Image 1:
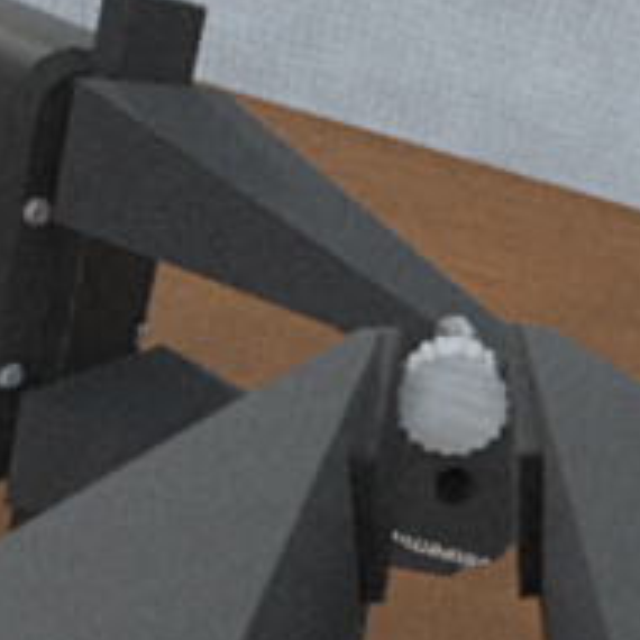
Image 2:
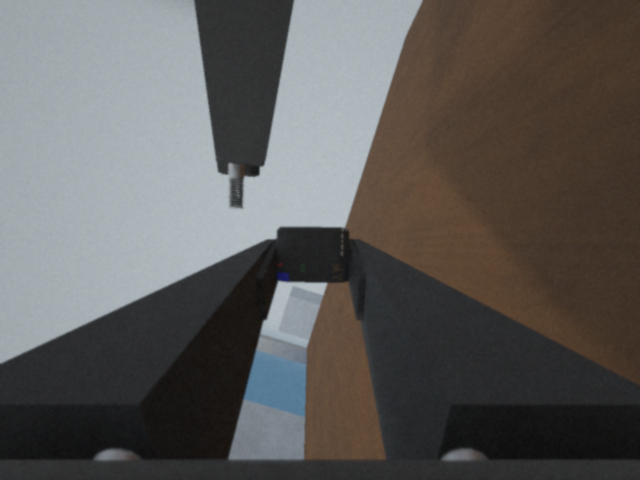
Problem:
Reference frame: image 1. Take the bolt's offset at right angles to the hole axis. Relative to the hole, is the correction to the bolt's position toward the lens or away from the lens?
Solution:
Away from the lens
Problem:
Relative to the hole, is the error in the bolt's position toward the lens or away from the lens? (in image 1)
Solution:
Toward the lens
